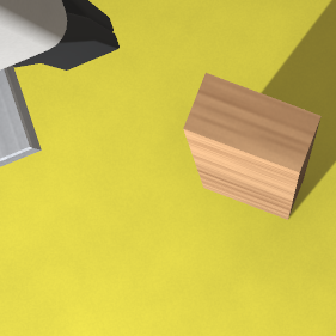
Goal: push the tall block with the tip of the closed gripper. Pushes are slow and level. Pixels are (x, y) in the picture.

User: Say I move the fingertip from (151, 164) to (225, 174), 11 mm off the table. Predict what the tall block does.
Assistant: It slides along with almost no turn.
